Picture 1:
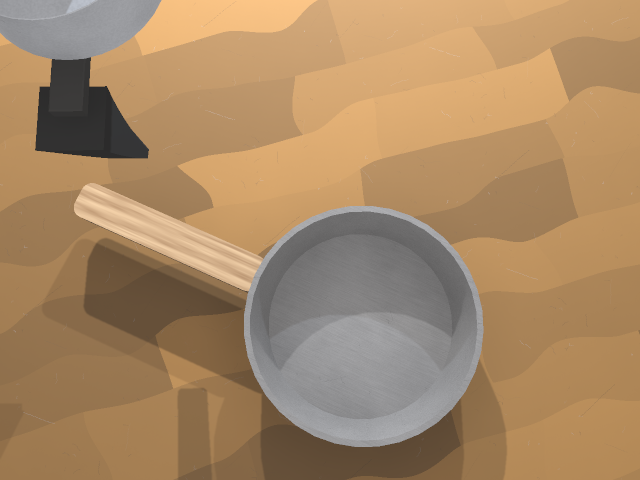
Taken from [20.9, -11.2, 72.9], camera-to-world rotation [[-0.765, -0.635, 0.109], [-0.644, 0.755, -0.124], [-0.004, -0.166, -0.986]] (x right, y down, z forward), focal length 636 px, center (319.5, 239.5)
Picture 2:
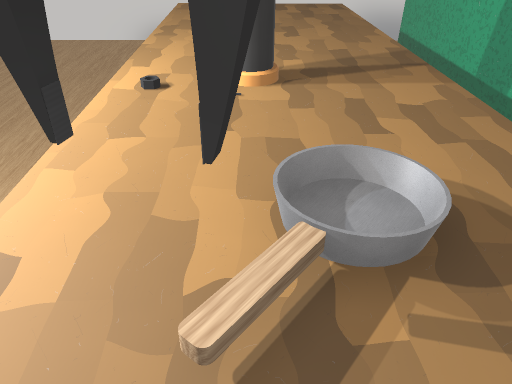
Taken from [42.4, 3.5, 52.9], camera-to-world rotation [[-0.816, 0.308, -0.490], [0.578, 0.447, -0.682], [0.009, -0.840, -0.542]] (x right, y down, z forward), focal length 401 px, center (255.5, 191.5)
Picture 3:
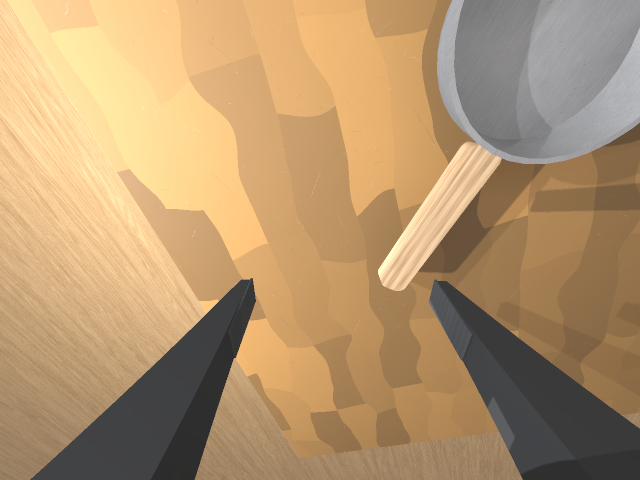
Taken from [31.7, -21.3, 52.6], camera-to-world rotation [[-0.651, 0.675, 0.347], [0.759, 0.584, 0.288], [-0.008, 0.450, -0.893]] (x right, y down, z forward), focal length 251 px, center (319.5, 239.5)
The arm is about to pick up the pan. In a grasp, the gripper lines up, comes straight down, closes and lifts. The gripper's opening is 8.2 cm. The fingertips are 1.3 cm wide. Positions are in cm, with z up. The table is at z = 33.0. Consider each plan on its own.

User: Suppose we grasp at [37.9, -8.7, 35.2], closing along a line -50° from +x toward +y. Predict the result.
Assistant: It slips out as the fingers close.

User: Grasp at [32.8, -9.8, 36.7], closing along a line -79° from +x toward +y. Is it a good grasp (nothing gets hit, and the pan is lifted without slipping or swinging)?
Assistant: No.
